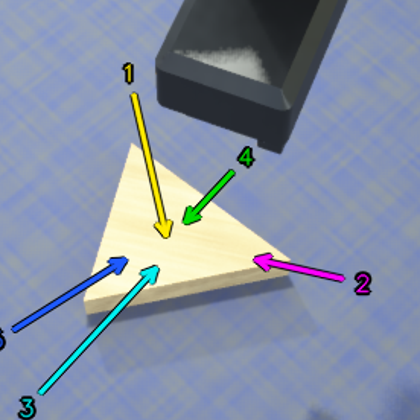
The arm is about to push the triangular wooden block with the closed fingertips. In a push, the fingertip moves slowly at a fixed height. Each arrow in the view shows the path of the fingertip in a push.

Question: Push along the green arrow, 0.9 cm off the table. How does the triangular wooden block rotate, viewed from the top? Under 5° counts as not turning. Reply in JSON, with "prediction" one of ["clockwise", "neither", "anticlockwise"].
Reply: {"prediction": "neither"}
